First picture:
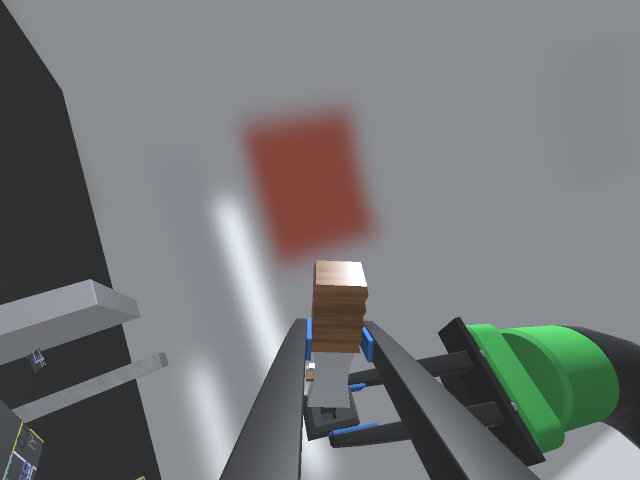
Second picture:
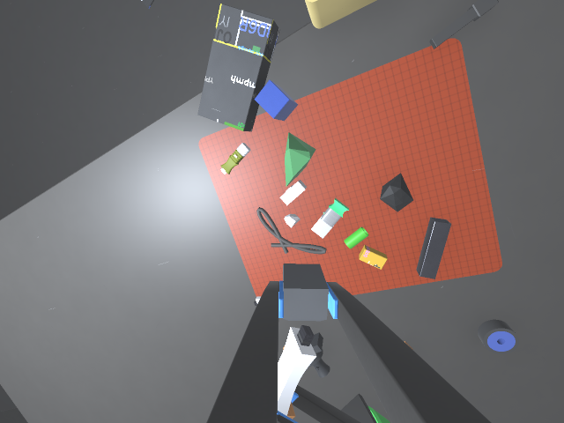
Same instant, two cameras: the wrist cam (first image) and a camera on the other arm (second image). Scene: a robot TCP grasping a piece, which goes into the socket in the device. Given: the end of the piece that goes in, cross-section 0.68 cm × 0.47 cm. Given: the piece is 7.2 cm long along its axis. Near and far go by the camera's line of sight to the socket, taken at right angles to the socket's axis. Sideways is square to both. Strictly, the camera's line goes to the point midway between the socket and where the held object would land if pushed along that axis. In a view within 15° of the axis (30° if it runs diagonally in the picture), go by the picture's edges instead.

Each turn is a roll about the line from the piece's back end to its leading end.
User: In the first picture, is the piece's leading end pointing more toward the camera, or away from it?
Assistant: Away
